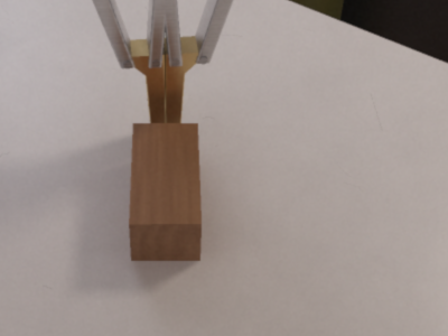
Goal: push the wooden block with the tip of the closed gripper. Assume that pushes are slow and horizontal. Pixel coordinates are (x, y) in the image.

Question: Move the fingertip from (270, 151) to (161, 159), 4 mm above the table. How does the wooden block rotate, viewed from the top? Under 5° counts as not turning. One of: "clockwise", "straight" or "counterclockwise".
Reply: counterclockwise
